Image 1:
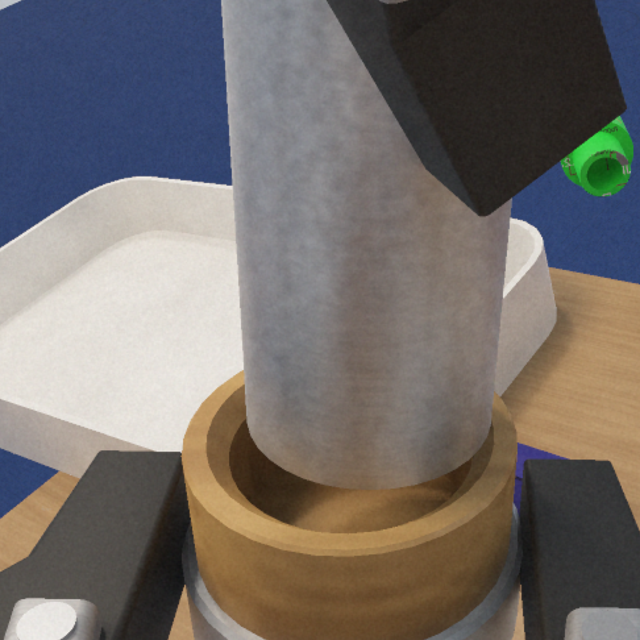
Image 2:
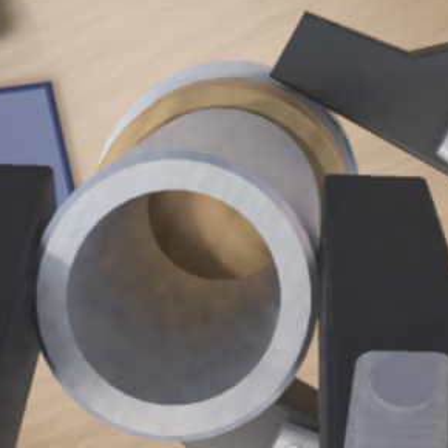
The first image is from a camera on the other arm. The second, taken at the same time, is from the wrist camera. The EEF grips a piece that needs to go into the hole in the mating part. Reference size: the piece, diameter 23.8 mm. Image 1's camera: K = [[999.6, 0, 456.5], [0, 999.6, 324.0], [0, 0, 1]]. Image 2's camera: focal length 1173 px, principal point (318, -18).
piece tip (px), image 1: (370, 410)
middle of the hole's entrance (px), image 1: (352, 431)
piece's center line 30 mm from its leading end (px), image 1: (375, 115)
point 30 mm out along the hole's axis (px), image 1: (342, 145)
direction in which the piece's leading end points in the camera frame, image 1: [-0.06, 0.86, 0.51]
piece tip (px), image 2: (220, 207)
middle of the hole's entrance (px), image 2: (220, 220)
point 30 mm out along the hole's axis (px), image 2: (199, 286)
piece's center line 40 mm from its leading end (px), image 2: (181, 282)
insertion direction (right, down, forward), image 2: [-0.01, -0.01, 1.00]
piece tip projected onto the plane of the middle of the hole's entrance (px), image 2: (221, 204)
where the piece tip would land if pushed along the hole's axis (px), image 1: (370, 426)
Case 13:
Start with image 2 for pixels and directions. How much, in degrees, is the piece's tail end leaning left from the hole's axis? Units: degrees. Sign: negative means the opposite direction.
1
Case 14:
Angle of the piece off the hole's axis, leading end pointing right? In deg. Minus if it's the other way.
1
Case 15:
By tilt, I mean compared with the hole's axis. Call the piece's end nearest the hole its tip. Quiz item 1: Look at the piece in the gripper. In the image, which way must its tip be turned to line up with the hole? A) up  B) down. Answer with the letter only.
A
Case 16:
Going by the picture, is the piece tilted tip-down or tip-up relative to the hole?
tip-down
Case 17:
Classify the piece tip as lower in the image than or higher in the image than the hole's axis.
higher
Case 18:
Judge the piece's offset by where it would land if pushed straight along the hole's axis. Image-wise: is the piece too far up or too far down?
Too far up
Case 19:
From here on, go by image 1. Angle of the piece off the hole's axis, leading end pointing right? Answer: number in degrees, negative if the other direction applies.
-2
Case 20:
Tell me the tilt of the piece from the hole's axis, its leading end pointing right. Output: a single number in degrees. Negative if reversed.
-2
